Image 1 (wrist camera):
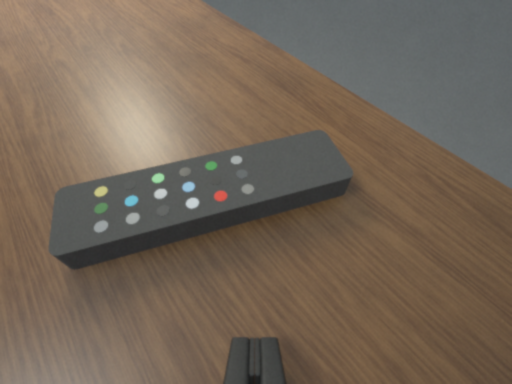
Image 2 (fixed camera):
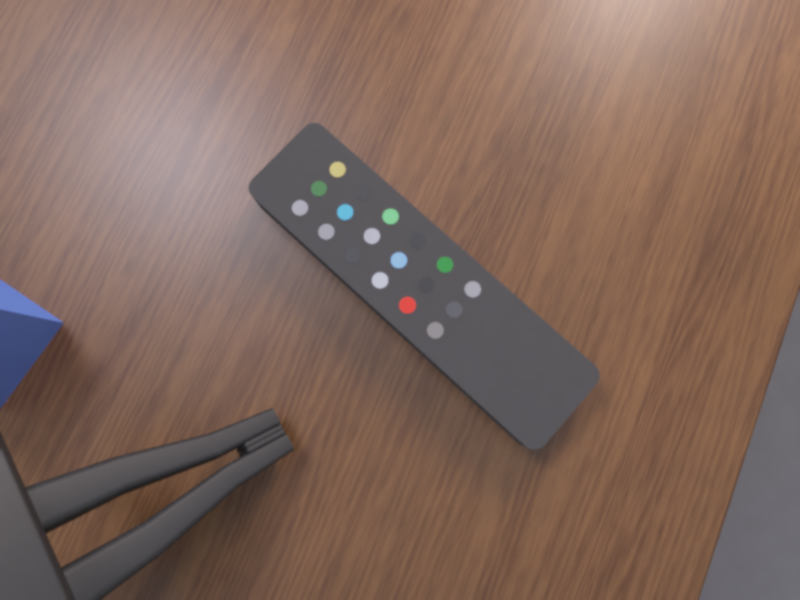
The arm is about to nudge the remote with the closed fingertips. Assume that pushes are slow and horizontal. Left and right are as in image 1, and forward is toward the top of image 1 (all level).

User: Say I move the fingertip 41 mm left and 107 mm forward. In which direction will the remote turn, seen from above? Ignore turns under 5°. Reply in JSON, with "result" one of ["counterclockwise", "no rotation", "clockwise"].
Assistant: {"result": "clockwise"}

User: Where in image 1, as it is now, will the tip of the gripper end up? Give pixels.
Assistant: (192, 165)
